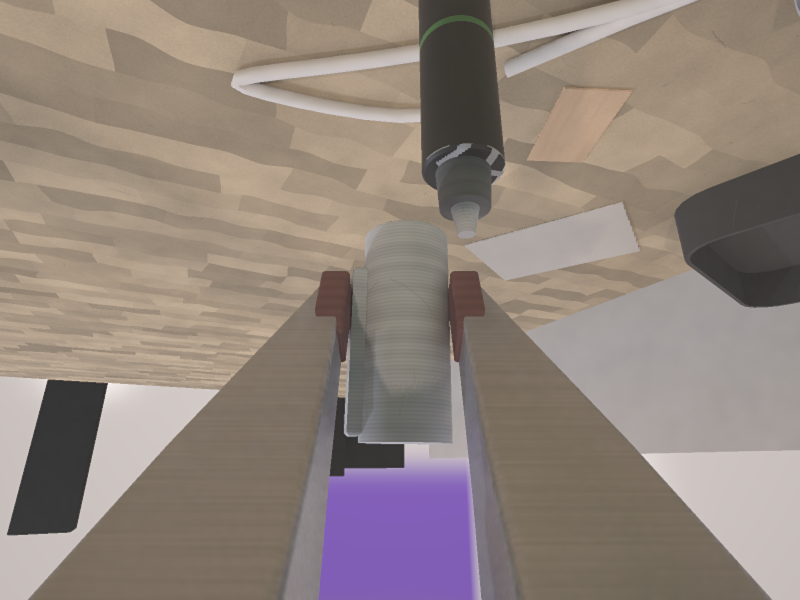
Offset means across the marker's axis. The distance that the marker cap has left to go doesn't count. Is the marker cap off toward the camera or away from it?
toward
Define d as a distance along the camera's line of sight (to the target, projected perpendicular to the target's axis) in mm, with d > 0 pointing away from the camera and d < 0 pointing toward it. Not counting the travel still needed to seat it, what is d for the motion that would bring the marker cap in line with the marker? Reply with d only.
1
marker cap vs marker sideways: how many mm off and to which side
12 mm, left
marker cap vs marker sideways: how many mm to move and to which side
12 mm, right
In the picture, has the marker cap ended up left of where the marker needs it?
Yes
